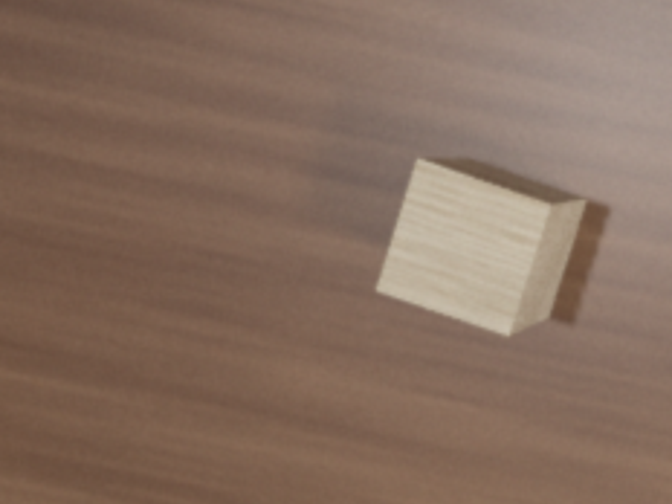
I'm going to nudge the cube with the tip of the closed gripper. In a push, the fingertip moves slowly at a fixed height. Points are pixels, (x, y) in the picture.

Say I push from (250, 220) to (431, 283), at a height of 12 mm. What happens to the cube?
It slides, and turns counterclockwise by about 35° (seen from above).
